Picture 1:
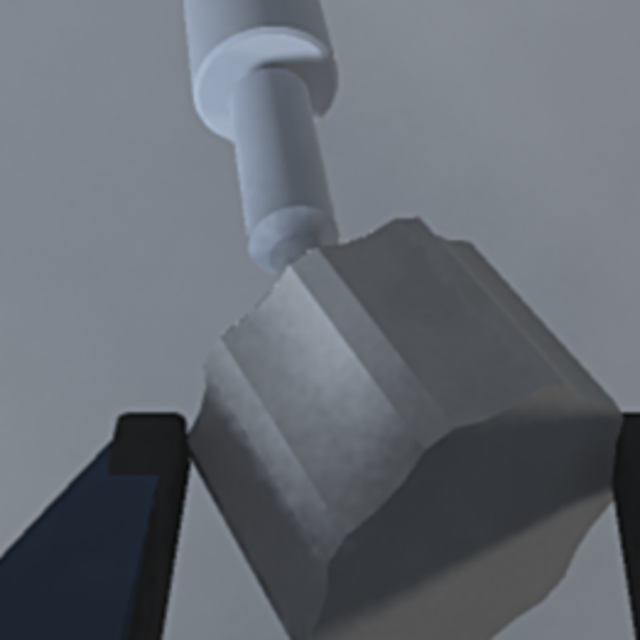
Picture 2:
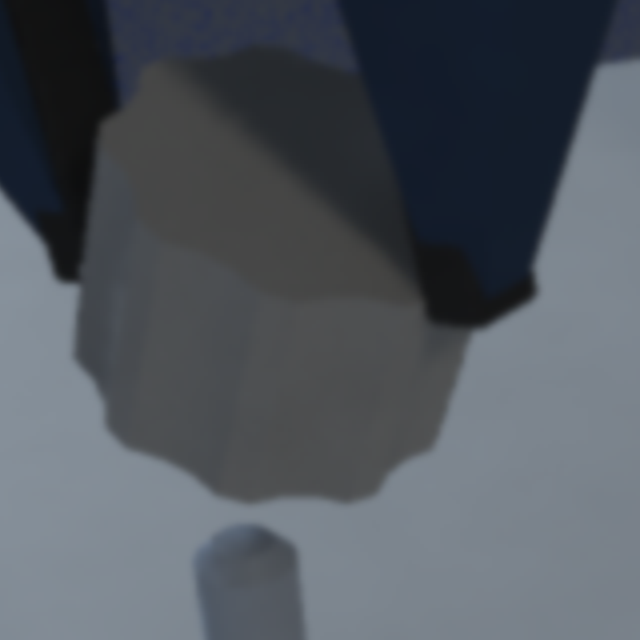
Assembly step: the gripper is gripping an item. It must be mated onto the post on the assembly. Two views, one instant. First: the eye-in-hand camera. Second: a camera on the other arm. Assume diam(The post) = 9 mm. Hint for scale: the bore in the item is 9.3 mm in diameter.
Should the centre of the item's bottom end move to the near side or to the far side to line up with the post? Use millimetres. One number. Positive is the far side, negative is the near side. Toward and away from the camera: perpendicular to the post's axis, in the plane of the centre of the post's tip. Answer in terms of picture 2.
-0.1
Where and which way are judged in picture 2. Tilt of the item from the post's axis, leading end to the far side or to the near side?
far side
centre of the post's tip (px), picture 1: (296, 254)
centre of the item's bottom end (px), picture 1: (342, 358)
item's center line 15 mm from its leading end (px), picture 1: (436, 489)
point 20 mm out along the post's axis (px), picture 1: (326, 424)
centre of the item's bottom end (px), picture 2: (263, 375)
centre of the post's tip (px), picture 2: (243, 540)
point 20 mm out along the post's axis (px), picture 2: (218, 327)
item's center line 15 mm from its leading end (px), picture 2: (296, 229)
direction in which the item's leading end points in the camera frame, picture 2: [-0.31, 0.60, 0.74]
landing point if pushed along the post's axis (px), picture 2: (279, 537)
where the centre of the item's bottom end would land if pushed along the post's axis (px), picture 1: (317, 234)
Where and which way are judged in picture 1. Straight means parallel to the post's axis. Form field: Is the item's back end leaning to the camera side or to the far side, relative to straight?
The back end leans 3° to the far side.
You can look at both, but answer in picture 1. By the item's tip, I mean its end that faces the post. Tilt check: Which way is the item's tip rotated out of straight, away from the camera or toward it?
The tip is rotated 3° toward the camera.
